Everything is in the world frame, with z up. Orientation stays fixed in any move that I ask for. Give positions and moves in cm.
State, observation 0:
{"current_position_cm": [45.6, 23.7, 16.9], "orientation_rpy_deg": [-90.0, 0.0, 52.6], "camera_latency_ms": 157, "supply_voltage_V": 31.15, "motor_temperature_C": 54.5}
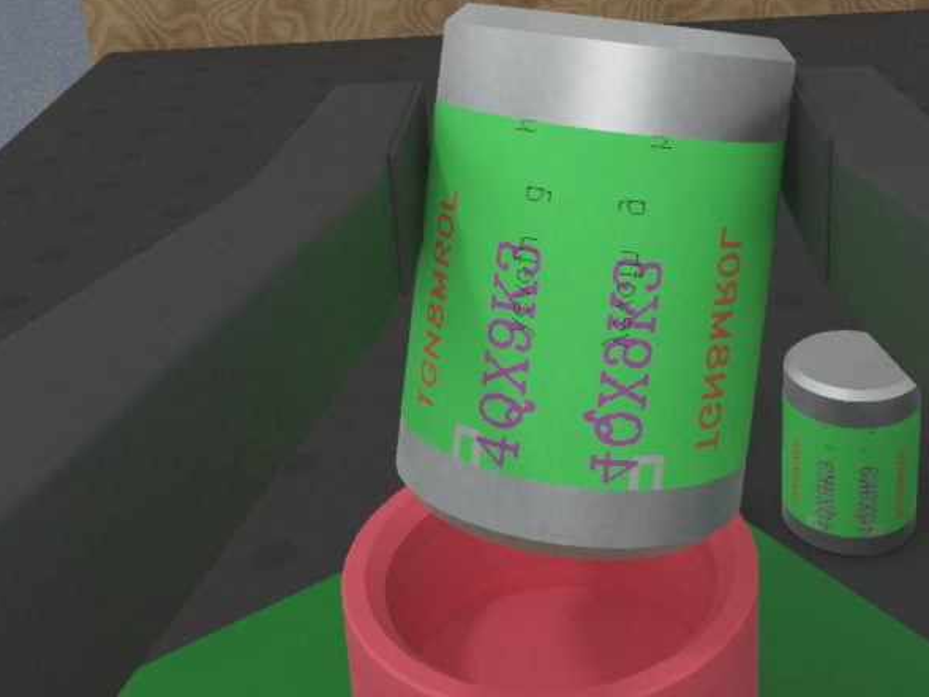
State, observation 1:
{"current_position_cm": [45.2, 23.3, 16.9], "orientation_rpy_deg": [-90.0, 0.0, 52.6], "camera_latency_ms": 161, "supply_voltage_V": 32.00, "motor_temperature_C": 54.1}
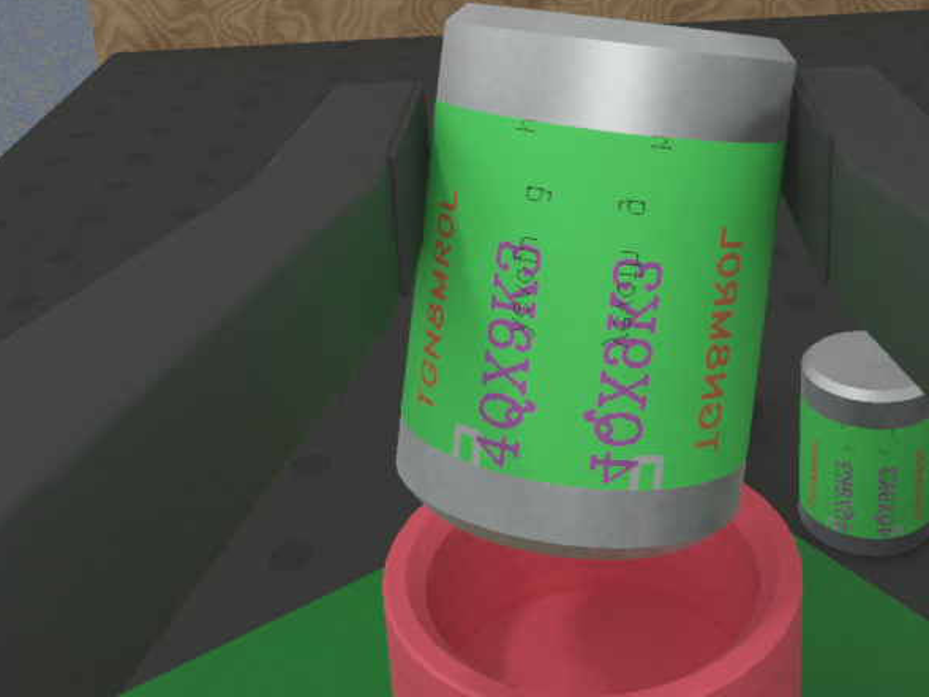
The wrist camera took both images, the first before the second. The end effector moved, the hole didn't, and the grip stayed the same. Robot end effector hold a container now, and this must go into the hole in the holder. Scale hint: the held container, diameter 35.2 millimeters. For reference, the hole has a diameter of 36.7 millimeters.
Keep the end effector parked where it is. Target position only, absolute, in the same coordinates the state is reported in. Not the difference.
[45.2, 23.3, 16.9]
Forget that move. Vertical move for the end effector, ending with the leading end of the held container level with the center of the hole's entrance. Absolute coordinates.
[45.2, 23.3, 15.7]
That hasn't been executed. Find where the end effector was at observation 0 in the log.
[45.6, 23.7, 16.9]
